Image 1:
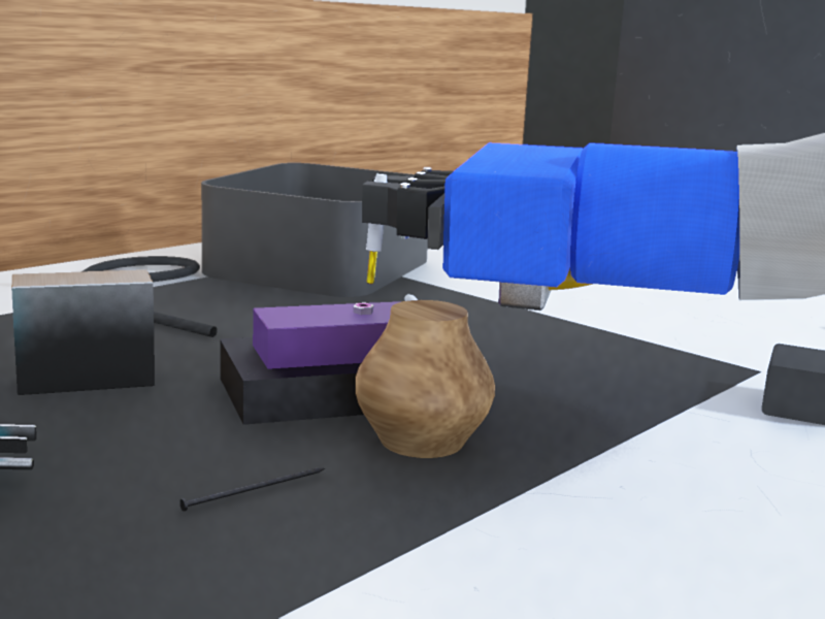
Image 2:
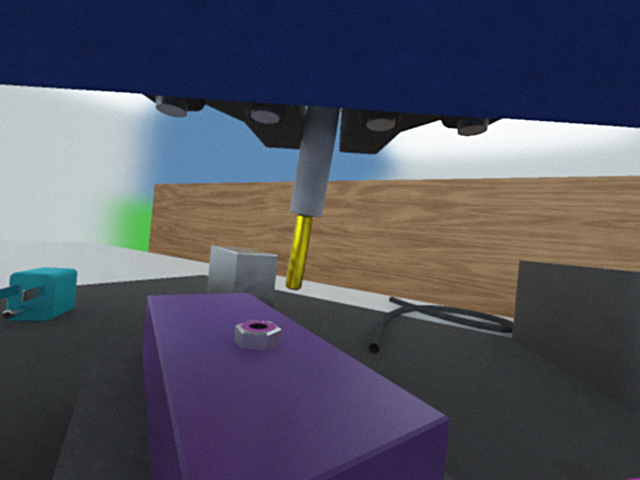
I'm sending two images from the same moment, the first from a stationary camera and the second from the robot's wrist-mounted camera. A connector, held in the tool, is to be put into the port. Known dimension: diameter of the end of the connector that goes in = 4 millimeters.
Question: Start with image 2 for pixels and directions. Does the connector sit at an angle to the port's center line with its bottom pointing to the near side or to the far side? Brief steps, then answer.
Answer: Bottom at (292, 288)
30 mm back along its center line: (314, 164)
If it were straight, that would be at (304, 164)
The difference has a component of 1.8 px to the near side
At about 1.13 px/mm, that's 1.8 / 1.13 = 1.6 mm
Its rear end leans asin(1.6 / 30) = 3° that way, so its bottom points to the far side
Answer: far side

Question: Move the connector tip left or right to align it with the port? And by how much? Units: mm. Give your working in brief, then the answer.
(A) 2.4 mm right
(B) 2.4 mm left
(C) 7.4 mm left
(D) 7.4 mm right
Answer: Bottom at (292, 288), port at (258, 326)
Gap along the axis ≈ 10.1 mm
Pushed straight in, it lands at (288, 330)
Its miss has a component of 30.6 px right
Scale that way ≈ 4.16 px/mm
Offset = 30.6 / 4.16 = 7.4 mm
Answer: C

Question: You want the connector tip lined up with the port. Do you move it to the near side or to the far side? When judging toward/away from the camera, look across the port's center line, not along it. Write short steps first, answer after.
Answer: Image 2: bottom at (292, 288), port at (258, 326)
Image 1: bottom at (370, 283), port at (363, 305)
Let g be the gap along the axis, d the offset away from image 2's camera, and s the offset to the right in image 2
s ≈ 7.4 mm
In image 2 it looks 8.9 mm out along the axis: 0.95 g + 0.31 d - 0.02 s = 8.9
In image 1 it looks 3.0 mm across the axis (right is positive): -0.99 d + 0.15 s = 3.0
Solving: g = 10.1 mm, d = -1.9 mm
Answer: far side

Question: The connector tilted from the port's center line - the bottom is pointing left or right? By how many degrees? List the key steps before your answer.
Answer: Bottom at (292, 288)
30 mm back along its center line: (314, 164)
If it were straight, that would be at (304, 164)
The difference has a component of 8.9 px right
At about 4.19 px/mm, that's 8.9 / 4.19 = 2.1 mm
Its rear end leans asin(2.1 / 30) = 4° that way, so its bottom points left
Answer: left, 4°

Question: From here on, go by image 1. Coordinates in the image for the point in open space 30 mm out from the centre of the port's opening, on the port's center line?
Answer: (365, 249)

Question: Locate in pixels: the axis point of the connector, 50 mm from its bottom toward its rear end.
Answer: (380, 188)

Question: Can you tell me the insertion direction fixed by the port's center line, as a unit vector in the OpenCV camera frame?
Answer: [-0.05, 0.96, 0.27]

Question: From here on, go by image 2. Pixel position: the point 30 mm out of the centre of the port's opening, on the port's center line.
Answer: (270, 204)

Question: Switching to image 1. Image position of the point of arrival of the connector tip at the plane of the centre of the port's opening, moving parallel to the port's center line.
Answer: (369, 302)

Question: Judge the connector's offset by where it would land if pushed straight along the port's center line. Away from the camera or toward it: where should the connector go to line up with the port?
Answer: Toward it

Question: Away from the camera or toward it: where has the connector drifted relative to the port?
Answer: Away from it

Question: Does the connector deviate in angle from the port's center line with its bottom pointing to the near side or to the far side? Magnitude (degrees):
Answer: near side, 4°
